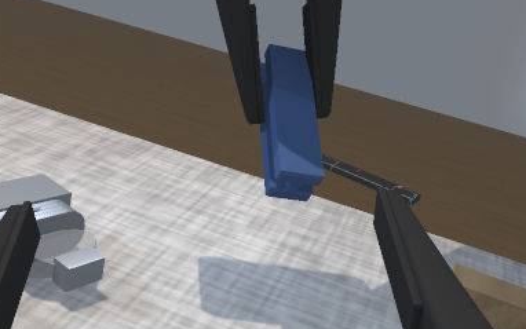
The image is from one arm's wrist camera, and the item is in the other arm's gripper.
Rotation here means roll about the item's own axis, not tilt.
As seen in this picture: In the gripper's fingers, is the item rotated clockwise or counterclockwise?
Clockwise
